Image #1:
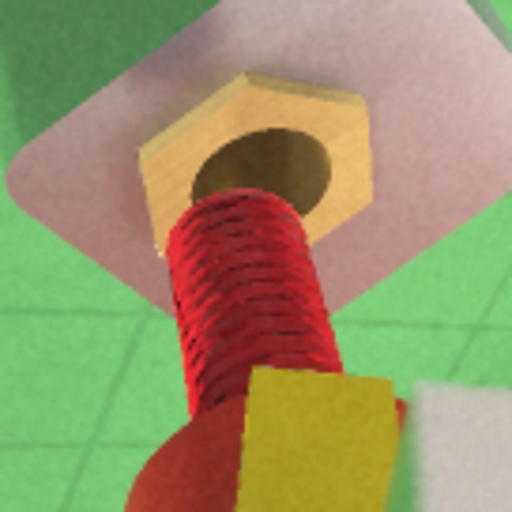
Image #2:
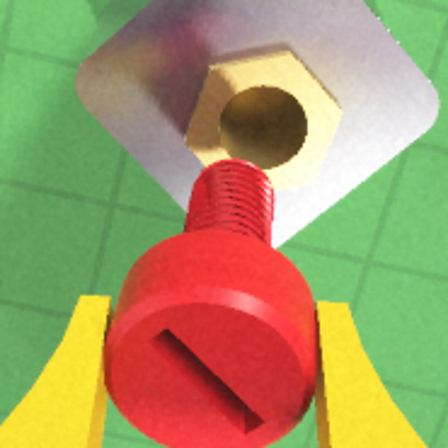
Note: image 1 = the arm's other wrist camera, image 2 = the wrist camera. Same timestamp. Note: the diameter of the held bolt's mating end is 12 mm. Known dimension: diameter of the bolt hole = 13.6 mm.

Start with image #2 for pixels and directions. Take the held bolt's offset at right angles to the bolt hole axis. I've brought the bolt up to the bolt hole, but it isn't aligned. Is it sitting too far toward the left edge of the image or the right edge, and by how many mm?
The left edge, 5.6 mm

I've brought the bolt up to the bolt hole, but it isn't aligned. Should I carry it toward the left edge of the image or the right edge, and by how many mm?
The right edge, 5.6 mm

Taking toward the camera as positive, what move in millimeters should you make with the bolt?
5.0 mm

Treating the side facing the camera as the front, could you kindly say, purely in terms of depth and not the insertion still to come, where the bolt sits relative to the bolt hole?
Behind it

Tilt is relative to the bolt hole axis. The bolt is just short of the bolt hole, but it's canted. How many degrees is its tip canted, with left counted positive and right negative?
-7°

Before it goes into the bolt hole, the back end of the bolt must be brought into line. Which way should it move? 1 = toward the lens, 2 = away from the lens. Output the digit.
1

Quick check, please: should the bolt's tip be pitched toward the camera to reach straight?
No
